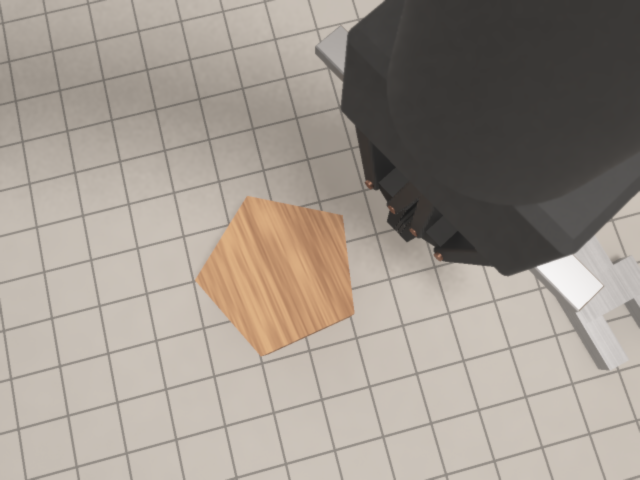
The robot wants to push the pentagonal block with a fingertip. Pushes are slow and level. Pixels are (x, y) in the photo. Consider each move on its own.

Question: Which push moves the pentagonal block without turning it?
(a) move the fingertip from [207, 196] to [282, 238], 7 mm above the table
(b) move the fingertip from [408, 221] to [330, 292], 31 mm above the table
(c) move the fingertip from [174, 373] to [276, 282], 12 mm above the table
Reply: (c)

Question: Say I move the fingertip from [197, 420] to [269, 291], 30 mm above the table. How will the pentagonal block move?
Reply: It slides along with almost no turn.

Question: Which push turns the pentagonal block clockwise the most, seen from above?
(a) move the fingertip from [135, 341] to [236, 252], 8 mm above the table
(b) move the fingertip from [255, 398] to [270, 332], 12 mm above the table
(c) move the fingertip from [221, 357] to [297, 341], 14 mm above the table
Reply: (a)

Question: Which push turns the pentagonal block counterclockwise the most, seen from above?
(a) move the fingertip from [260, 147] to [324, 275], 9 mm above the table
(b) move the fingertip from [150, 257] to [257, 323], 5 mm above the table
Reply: (b)
